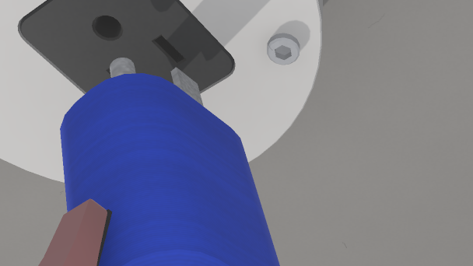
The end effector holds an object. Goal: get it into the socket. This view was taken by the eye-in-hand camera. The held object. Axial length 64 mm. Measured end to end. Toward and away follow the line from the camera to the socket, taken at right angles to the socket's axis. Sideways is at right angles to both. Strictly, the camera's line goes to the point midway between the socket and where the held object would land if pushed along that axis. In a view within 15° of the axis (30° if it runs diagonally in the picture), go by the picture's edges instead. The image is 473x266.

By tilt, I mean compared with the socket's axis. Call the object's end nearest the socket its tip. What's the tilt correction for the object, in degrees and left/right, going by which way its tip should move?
15° right

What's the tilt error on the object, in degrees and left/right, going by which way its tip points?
15° left
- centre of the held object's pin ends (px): [143, 82]

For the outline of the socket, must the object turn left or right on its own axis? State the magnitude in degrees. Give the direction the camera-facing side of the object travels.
right, 2 deg

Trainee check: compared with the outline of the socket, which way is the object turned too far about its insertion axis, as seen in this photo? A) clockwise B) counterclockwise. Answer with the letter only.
B

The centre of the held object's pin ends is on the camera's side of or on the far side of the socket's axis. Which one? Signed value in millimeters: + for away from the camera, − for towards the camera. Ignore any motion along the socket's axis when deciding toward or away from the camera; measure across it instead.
3.2

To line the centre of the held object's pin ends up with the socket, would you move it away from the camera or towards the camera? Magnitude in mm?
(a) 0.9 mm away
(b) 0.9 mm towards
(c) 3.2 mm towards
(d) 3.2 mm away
c
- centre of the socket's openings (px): [128, 48]
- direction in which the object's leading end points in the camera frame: [-0.27, -0.68, 0.68]
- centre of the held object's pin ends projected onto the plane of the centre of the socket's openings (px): [147, 66]
